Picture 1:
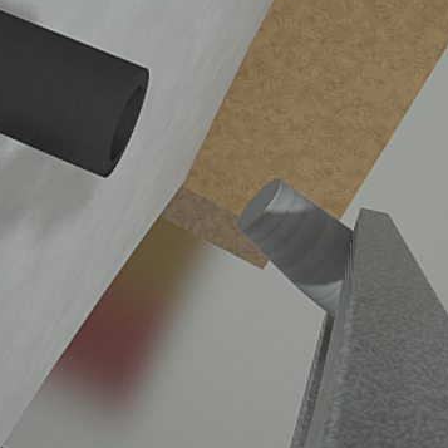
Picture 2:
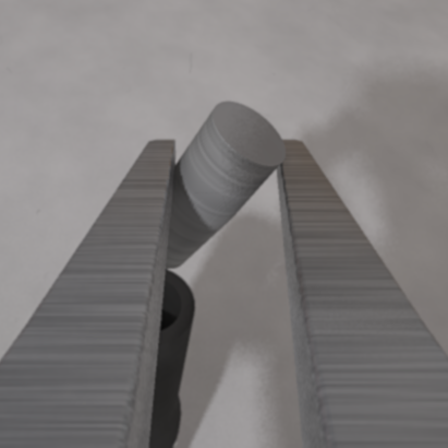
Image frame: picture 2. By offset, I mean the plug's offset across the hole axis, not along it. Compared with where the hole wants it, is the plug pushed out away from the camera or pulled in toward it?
Pulled in
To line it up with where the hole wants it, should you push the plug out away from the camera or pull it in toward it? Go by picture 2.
Push out
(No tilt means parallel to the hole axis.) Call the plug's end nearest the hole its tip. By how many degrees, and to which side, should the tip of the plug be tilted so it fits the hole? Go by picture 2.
22.5° to the right
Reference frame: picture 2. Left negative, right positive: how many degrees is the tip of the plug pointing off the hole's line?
-22.5°
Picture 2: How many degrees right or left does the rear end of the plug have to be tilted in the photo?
22.5° left.
